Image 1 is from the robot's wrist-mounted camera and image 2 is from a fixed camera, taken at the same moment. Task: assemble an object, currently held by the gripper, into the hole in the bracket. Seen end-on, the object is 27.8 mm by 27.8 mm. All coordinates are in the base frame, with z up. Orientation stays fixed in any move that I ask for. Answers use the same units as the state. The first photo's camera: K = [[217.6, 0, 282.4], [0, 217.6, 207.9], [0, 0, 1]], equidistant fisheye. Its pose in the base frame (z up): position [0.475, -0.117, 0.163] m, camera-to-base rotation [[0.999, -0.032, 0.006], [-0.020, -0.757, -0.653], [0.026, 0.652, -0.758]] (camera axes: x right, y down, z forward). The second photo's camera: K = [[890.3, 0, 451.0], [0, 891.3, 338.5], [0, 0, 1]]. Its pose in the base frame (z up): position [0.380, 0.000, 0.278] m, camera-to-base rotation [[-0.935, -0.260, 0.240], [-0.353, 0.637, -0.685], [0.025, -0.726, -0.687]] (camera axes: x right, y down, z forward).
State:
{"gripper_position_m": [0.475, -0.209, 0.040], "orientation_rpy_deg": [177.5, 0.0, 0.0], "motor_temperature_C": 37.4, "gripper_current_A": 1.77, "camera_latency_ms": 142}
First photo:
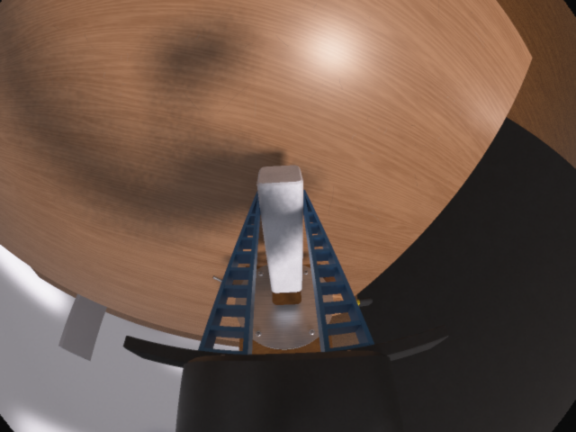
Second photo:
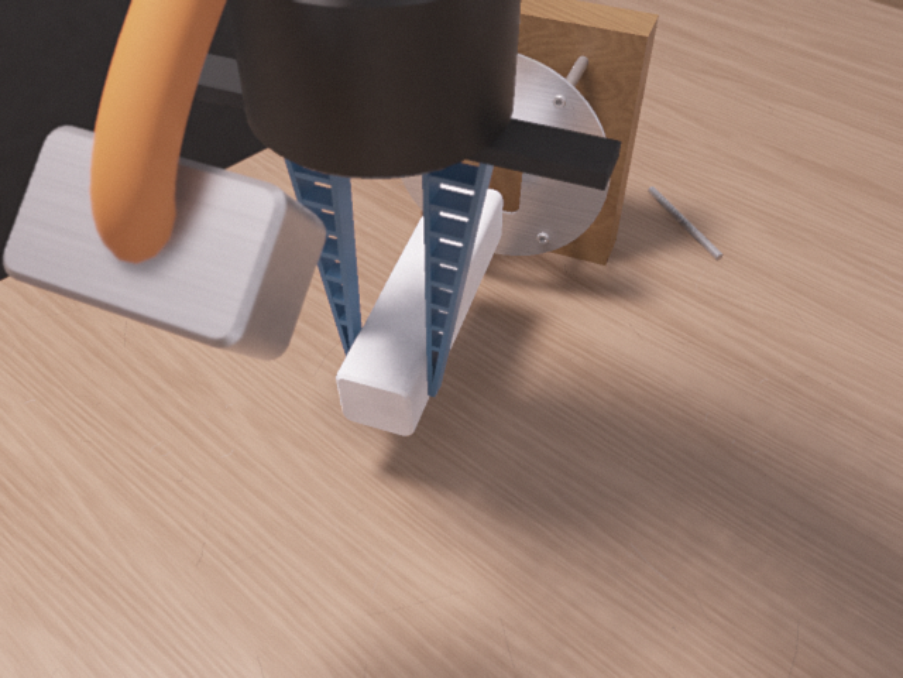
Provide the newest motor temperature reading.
37.4 C

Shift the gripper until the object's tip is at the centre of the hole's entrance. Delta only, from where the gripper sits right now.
[0.000, -0.023, 0.000]

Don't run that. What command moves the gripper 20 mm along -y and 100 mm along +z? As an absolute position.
[0.475, -0.229, 0.140]
